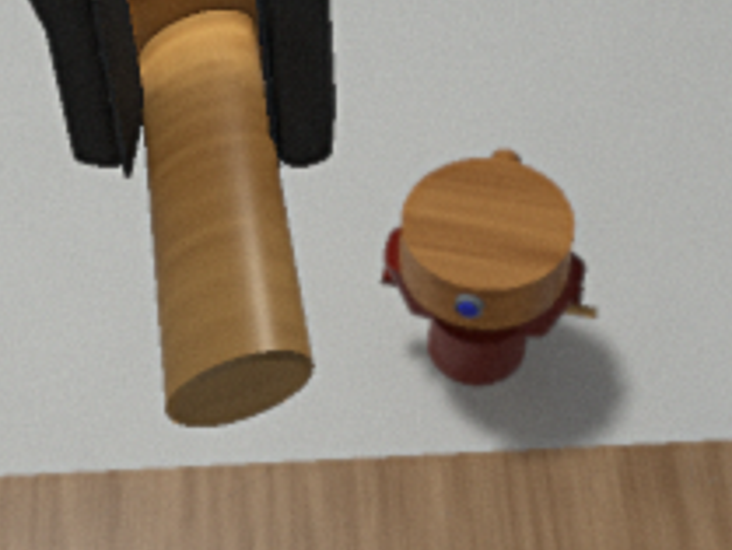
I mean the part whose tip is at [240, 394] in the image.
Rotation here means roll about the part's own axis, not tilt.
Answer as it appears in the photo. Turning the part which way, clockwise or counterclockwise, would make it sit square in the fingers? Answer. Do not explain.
clockwise

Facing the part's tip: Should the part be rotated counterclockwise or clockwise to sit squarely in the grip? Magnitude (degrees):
21 degrees clockwise
